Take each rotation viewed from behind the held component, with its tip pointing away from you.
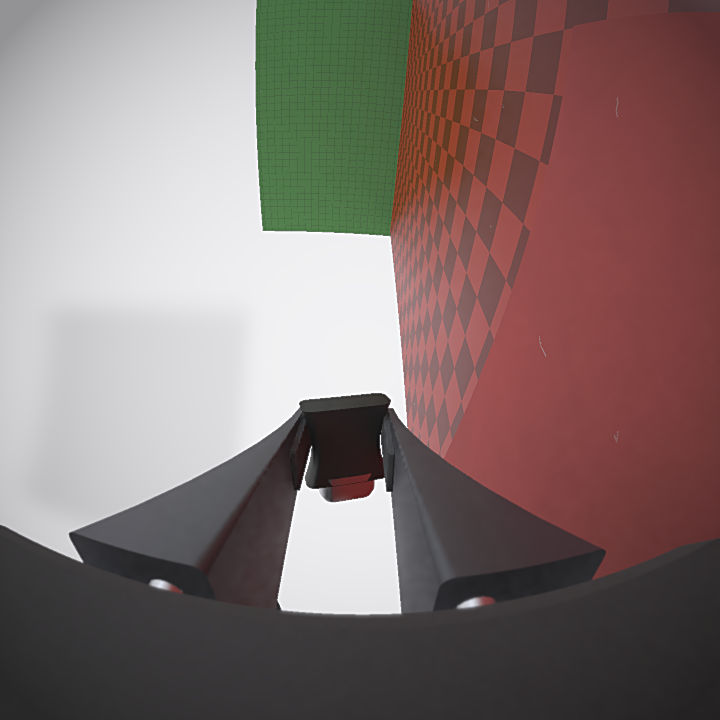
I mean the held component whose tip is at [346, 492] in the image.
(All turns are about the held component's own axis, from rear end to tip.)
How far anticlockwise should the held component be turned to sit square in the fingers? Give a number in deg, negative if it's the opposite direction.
-16

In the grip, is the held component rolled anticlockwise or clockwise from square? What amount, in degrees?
anticlockwise, 16°
